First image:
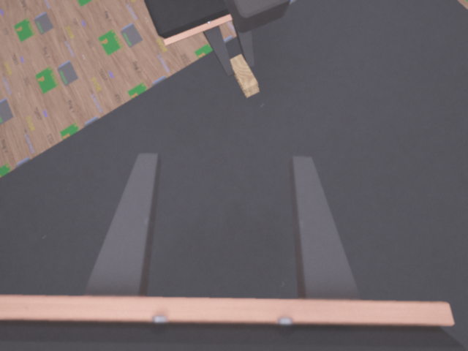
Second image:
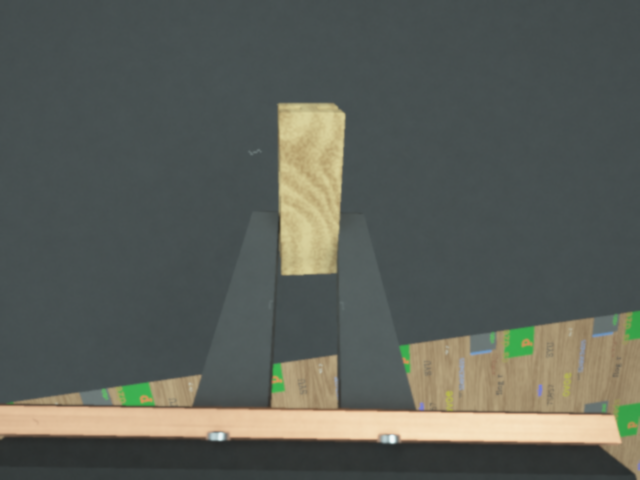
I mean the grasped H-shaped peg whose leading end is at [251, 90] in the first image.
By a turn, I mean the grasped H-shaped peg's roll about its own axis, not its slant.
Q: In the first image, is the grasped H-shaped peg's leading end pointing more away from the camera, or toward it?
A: toward
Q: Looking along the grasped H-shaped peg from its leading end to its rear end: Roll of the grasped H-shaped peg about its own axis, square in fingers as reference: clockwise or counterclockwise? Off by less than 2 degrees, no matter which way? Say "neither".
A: counterclockwise
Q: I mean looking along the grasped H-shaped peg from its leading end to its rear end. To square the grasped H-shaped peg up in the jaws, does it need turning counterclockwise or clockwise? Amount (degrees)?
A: clockwise, 6 degrees
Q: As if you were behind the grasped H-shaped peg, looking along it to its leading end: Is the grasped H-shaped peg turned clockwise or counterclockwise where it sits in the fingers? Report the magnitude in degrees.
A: clockwise, 6 degrees
